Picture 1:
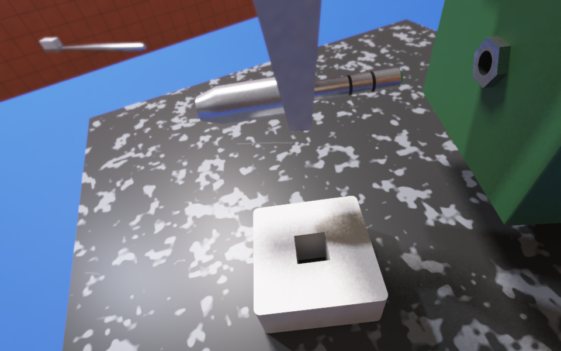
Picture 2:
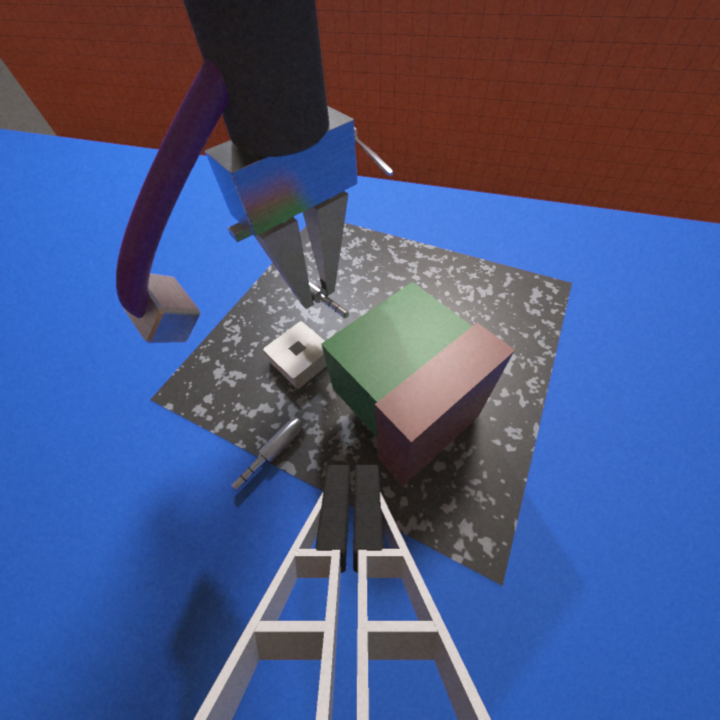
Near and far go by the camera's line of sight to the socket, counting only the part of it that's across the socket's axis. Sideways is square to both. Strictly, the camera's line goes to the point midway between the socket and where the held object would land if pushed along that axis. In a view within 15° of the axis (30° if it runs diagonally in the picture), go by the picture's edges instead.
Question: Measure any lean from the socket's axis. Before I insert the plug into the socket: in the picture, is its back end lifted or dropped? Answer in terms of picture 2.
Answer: Dropped
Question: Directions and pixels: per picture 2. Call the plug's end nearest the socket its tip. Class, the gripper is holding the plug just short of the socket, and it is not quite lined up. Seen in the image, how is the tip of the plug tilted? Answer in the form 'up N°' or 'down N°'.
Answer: up 5°
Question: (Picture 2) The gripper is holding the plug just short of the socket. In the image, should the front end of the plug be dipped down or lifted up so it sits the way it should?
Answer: down
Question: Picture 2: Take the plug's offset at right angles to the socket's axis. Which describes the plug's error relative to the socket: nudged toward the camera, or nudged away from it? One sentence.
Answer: It's nudged away from the camera.
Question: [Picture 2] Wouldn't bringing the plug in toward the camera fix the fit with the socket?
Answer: Yes
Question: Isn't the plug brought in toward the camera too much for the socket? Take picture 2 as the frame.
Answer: No
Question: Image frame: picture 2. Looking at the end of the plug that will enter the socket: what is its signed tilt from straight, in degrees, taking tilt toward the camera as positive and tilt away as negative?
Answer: -3°
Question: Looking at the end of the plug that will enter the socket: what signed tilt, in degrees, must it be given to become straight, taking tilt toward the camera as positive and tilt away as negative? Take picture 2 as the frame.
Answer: 3°
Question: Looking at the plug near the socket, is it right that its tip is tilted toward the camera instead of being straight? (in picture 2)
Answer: No
